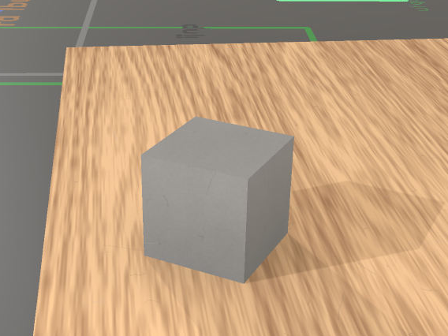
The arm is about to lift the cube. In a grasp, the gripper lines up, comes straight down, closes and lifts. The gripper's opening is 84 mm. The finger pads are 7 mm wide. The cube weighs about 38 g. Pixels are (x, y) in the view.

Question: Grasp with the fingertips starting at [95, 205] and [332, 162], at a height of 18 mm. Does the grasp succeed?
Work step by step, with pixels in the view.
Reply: Way in: clear.
The fingers overlap it by 17 mm from their tips.
They meet a corner or a slope.
That's too steep for friction to hold.
Answer: No.
